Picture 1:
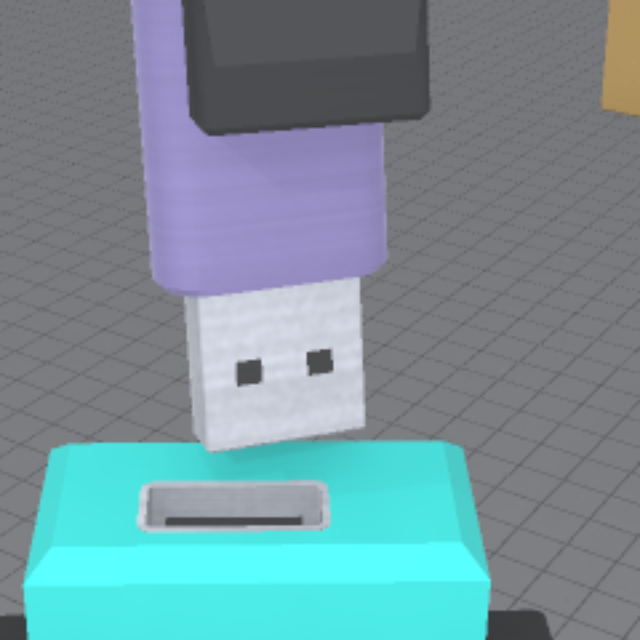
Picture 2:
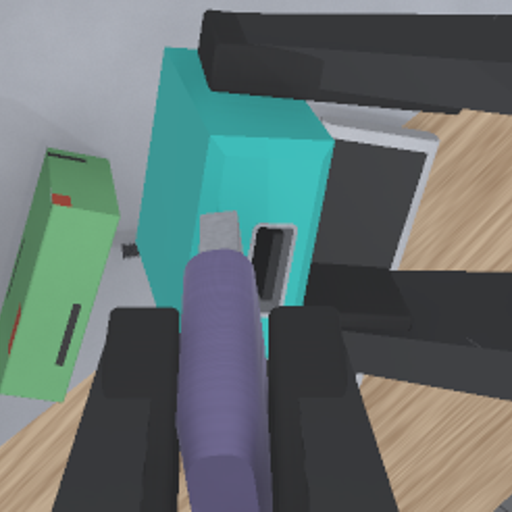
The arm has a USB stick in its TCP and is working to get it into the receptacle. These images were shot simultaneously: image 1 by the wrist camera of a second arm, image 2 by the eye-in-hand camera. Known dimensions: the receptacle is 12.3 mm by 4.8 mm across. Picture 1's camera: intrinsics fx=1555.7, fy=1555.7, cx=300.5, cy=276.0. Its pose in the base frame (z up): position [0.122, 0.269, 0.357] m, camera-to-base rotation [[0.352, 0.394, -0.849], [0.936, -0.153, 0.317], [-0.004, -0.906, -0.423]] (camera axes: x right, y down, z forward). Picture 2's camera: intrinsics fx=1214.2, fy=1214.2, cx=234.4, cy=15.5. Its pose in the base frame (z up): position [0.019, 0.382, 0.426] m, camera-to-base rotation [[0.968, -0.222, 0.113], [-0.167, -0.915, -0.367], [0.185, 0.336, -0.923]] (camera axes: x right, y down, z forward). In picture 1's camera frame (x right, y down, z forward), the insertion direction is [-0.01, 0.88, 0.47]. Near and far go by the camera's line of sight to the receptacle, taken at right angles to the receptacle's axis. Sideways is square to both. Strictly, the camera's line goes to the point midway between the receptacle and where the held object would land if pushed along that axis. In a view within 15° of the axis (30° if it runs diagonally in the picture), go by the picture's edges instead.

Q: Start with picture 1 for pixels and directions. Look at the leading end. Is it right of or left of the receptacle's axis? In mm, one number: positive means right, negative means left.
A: 3

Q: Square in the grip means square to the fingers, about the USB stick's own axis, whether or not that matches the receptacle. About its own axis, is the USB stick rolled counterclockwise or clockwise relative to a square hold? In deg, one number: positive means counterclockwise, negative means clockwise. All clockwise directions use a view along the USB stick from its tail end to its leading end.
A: 7.3

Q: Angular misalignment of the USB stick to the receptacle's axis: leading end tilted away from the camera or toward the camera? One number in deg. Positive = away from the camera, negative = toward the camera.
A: -12.7

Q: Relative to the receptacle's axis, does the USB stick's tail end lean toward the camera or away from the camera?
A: away

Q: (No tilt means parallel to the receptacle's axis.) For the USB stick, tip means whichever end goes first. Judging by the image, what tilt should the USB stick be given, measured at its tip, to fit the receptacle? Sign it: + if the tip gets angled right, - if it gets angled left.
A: -3.0°

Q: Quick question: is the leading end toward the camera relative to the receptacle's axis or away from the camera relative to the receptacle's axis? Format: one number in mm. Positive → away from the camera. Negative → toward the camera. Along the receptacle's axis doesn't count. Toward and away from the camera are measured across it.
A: 7

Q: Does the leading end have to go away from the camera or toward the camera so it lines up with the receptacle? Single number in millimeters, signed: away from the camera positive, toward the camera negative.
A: -7

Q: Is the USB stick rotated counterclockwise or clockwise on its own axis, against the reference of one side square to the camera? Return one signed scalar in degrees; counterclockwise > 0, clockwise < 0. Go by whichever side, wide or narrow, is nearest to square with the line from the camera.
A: 16.0

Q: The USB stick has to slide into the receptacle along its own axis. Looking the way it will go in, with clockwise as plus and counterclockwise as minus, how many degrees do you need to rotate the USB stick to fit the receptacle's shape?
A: +16.6°
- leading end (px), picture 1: (279, 432)
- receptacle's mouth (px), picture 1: (234, 506)
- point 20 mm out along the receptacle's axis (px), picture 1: (231, 252)
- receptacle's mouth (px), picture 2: (267, 270)
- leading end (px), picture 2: (224, 254)
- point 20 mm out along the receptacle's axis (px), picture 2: (314, 365)
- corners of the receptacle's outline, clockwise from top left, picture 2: (257, 226), (294, 227), (277, 313), (241, 313)
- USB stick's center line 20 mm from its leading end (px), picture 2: (225, 355)
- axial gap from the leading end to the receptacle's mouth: 2 mm
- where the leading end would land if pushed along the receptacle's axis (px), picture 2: (221, 246)
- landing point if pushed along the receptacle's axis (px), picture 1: (279, 452)

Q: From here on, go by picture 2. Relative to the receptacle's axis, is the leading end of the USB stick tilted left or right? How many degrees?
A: 12.4° right

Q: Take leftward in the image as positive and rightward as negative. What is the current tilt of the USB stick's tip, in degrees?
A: -12.4°

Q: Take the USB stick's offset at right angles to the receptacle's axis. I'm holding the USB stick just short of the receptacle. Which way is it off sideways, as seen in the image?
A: Left.

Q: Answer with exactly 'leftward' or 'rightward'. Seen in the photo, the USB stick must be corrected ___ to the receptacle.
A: rightward
